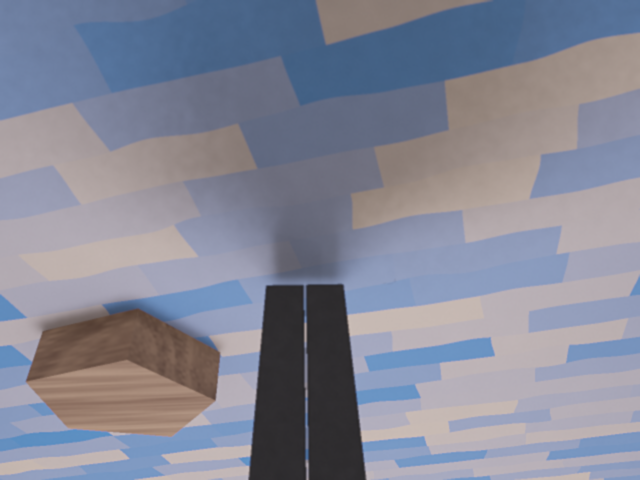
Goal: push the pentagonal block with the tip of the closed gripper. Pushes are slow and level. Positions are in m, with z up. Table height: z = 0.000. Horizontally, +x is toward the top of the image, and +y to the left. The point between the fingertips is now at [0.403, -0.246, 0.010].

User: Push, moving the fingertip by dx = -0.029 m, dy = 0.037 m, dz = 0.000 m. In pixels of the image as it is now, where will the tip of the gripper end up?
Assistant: [161, 374]

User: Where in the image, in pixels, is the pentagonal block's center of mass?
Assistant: [128, 379]

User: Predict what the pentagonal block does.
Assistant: It slides along with almost no turn.

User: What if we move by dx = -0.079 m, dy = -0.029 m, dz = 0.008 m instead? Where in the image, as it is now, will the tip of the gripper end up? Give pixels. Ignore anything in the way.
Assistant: [401, 465]

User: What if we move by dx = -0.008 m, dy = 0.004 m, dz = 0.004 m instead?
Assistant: [287, 344]

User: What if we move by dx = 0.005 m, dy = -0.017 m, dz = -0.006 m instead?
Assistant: [382, 267]
